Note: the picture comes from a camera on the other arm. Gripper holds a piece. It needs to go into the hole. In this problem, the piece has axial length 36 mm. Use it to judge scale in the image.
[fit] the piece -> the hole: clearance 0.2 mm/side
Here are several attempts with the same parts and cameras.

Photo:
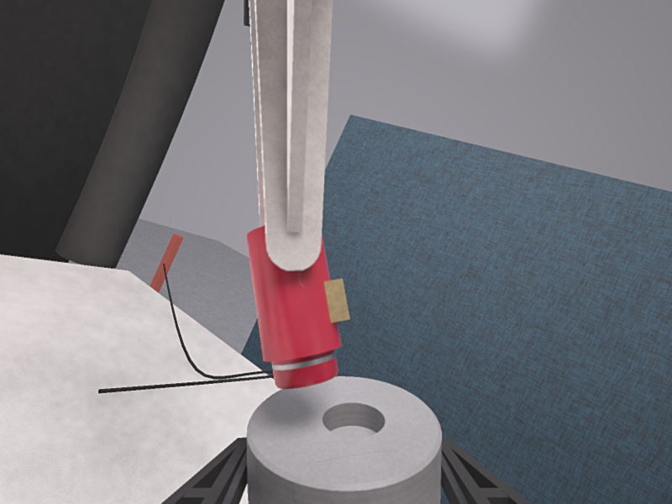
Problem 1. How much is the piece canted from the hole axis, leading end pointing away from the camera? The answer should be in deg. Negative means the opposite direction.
-13
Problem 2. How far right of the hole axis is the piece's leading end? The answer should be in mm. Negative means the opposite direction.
-11.0
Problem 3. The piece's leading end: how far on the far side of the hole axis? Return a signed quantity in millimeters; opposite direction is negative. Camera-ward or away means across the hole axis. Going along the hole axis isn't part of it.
-2.8
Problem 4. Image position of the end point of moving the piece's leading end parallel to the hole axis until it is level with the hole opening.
[307, 425]
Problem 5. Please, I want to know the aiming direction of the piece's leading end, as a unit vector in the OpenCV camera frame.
[0.18, 0.97, -0.16]

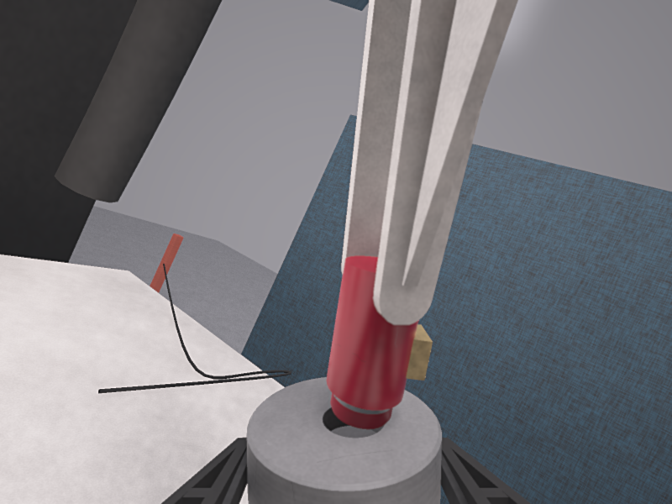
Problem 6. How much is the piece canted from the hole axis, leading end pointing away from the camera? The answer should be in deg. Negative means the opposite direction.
6
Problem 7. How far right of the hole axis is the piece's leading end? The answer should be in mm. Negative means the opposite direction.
1.6
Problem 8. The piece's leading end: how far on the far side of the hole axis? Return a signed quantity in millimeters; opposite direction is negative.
-0.2
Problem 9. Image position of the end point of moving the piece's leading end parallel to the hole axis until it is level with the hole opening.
[360, 419]
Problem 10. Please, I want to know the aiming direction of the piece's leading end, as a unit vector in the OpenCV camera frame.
[-0.14, 0.97, 0.18]

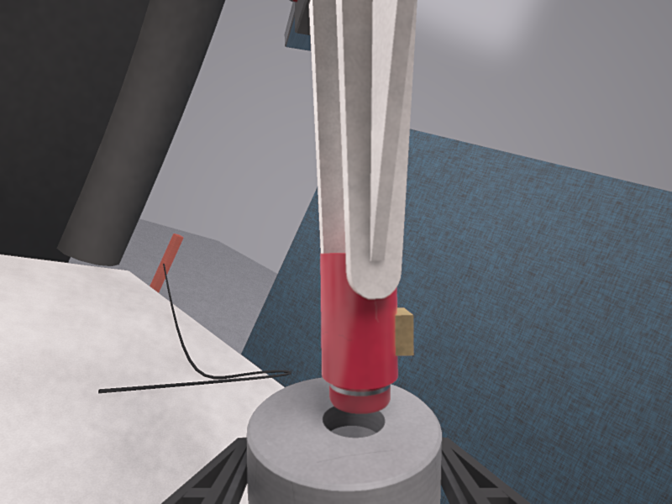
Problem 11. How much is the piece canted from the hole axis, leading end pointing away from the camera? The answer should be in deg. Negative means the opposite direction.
-3
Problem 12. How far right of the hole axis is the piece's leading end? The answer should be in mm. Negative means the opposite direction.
1.5
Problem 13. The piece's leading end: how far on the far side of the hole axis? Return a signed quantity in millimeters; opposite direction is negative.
0.7
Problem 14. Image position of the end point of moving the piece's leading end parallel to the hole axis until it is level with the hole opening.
[359, 417]
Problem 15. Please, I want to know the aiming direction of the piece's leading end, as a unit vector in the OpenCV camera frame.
[0.01, 1.00, 0.01]

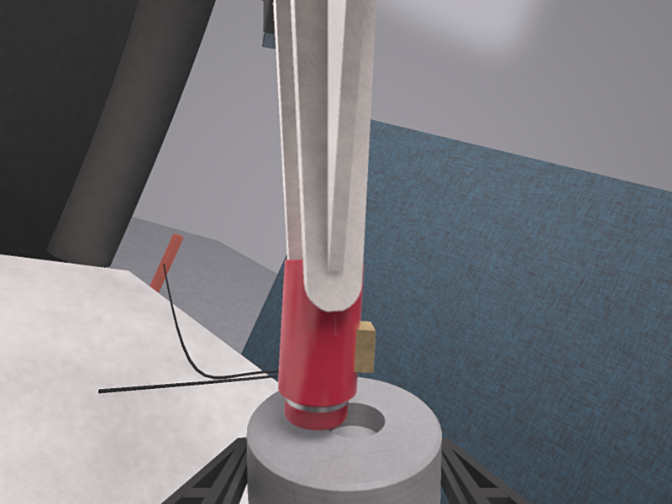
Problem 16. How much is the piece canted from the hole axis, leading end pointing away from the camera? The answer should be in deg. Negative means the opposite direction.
-3
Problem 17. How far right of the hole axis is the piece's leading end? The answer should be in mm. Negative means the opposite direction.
-9.0
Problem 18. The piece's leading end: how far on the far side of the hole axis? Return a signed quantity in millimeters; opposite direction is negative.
-2.8
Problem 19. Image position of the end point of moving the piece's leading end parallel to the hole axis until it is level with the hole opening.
[316, 425]
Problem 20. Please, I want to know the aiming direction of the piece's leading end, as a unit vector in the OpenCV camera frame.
[-0.06, 1.00, 0.01]

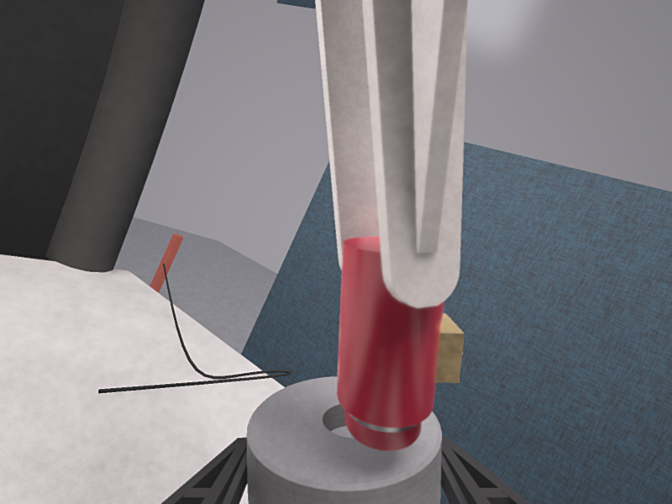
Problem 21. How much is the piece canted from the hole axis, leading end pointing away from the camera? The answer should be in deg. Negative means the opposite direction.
7
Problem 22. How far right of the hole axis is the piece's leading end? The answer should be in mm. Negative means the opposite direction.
6.2
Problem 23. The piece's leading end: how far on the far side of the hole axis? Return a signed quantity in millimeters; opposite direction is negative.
-14.7
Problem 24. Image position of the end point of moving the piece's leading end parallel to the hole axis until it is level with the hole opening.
[381, 461]
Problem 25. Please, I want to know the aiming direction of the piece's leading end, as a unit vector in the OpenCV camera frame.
[-0.04, 0.98, 0.19]

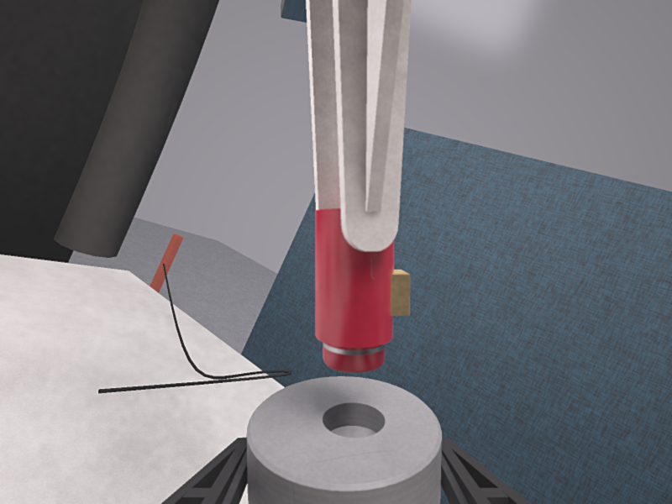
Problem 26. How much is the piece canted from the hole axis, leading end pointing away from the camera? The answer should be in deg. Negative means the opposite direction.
0
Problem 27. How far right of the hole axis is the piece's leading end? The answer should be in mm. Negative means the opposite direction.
0.0
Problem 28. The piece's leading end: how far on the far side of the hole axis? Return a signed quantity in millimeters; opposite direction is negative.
0.0
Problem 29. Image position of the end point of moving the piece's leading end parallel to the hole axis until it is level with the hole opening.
[353, 418]
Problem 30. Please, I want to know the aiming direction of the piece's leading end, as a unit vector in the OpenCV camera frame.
[0.00, 1.00, 0.06]

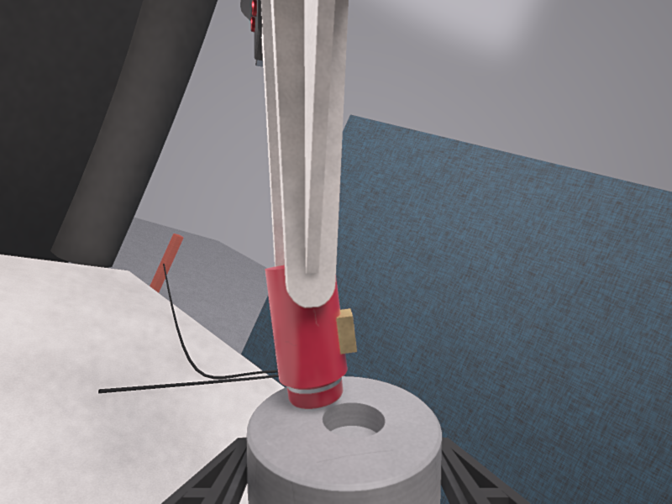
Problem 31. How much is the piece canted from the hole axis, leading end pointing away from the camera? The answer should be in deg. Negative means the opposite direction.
-2
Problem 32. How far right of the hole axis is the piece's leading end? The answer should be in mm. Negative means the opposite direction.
-9.6
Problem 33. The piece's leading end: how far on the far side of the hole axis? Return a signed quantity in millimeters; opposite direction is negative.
9.5
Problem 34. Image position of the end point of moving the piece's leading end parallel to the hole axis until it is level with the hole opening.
[316, 399]
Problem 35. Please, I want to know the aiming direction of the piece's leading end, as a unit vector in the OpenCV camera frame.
[0.12, 0.99, 0.03]
